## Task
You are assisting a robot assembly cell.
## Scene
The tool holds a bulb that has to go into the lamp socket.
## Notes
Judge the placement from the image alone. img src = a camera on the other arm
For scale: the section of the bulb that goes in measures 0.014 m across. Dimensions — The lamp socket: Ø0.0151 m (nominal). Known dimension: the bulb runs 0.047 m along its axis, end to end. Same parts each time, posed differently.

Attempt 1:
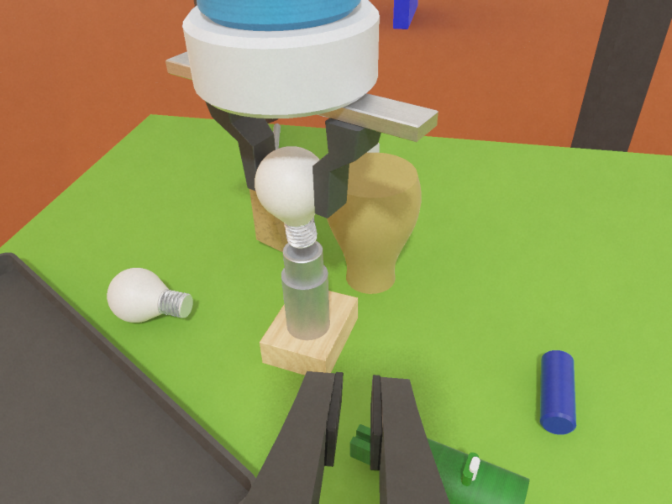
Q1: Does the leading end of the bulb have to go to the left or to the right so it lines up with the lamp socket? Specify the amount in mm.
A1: left, 0.3 mm
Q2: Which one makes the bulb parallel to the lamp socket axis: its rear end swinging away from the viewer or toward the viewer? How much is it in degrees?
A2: away, 6.3 degrees
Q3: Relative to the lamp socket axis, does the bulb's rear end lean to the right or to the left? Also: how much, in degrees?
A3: left, 4.9 degrees

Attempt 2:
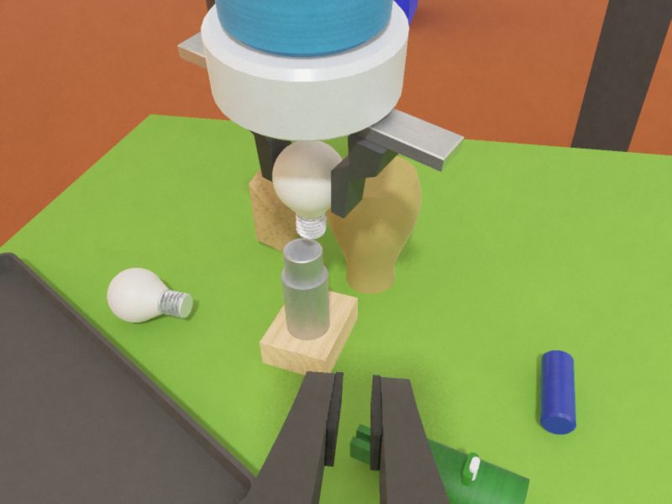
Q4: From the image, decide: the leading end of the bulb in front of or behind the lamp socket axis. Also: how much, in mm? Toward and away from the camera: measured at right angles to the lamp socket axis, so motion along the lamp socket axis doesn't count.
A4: behind, 3.1 mm
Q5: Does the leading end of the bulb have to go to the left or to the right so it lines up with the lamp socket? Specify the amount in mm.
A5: left, 4.7 mm
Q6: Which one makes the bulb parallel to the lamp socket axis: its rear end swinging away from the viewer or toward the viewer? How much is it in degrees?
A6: away, 11.5 degrees
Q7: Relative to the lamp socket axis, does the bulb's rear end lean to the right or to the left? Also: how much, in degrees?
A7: right, 0.8 degrees

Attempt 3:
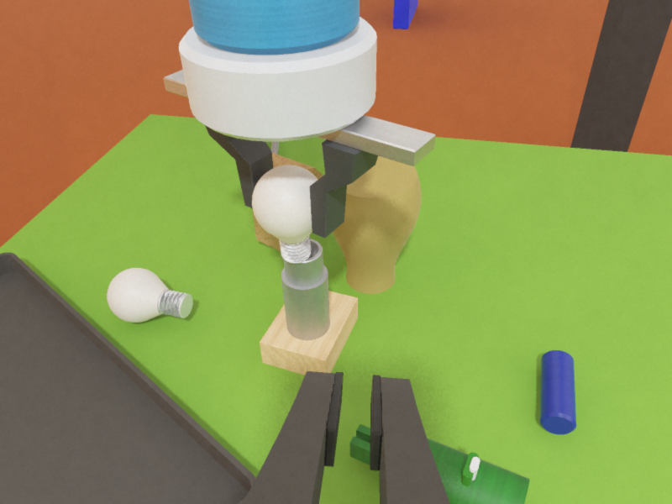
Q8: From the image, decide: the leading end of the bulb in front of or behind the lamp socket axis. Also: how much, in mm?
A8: in front, 3.7 mm
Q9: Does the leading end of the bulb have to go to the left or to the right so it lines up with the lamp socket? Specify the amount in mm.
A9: right, 3.0 mm
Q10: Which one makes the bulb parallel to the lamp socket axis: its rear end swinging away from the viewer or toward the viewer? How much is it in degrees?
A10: away, 10.2 degrees
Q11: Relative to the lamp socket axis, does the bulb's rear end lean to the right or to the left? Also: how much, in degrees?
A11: left, 2.1 degrees

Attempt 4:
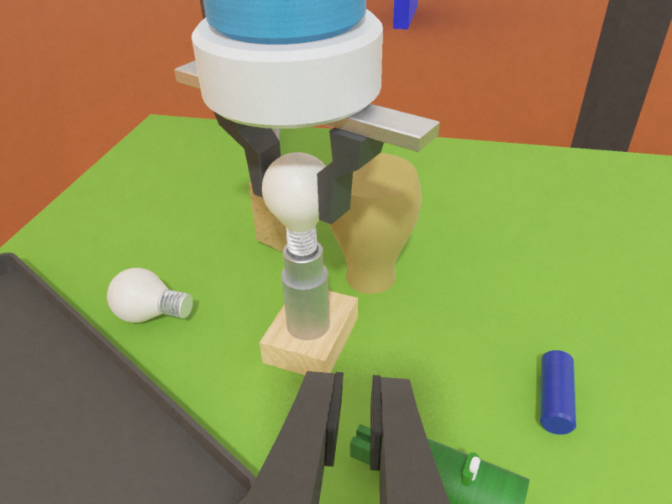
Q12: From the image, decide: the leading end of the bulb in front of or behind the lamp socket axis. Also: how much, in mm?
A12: 0.0 mm
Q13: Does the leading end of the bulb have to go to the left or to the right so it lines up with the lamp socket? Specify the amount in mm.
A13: 0.0 mm
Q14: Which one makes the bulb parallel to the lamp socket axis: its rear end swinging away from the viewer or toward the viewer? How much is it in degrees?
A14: 0.0 degrees
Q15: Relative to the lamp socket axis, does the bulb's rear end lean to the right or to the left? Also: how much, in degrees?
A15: 0.0 degrees

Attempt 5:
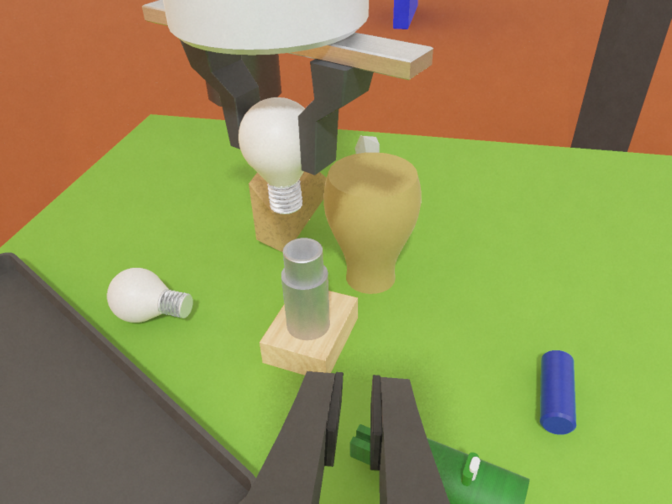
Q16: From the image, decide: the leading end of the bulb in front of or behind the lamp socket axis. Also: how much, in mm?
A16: in front, 5.3 mm
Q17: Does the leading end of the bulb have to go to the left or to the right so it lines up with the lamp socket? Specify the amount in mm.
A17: right, 5.5 mm
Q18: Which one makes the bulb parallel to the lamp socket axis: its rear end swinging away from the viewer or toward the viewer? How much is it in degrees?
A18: away, 1.2 degrees
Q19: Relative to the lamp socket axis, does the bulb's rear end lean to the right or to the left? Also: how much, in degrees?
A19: left, 1.2 degrees

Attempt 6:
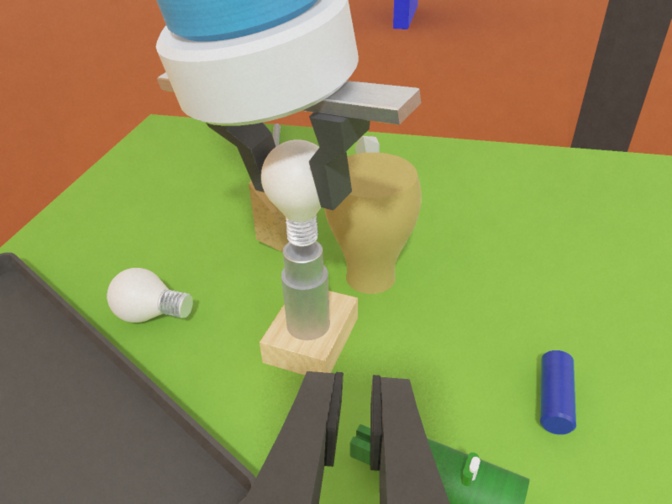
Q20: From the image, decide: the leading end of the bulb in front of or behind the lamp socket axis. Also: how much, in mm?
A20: in front, 1.6 mm
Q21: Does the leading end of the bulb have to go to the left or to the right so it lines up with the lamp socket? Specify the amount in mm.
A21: left, 0.4 mm
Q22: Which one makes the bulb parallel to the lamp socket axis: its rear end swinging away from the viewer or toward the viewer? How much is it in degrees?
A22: toward, 0.2 degrees
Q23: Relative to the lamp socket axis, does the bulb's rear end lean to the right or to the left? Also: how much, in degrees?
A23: left, 0.2 degrees

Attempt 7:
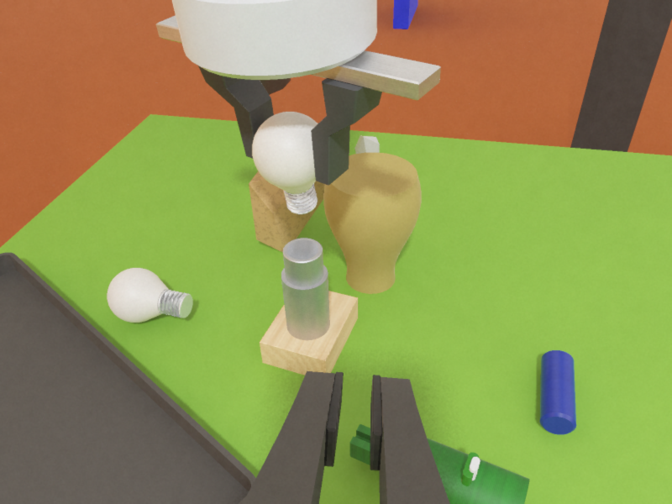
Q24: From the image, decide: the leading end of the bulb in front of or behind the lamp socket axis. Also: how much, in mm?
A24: behind, 4.9 mm
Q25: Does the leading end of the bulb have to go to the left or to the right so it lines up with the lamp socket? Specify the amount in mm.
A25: left, 1.4 mm
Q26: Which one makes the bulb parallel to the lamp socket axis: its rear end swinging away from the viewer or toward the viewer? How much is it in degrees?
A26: away, 14.8 degrees
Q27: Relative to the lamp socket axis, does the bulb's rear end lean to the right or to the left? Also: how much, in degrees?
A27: left, 5.7 degrees

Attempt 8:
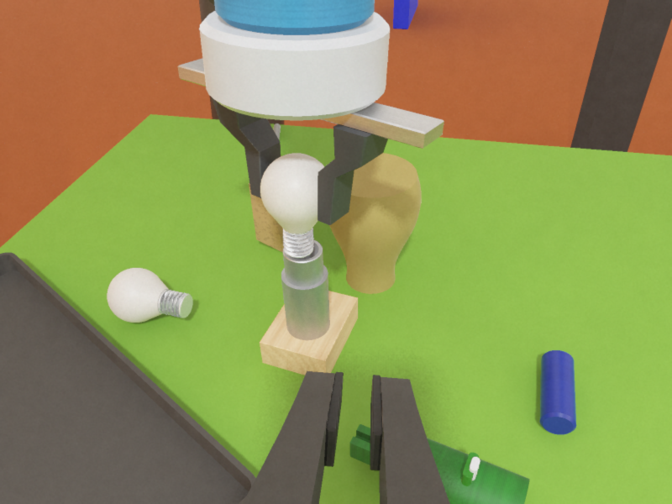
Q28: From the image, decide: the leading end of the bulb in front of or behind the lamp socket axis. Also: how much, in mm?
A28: in front, 2.4 mm
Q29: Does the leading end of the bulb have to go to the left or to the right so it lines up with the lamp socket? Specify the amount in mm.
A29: right, 1.8 mm
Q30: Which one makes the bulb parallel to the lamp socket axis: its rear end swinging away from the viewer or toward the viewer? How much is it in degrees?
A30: toward, 0.4 degrees
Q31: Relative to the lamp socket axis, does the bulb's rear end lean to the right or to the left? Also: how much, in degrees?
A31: right, 2.1 degrees
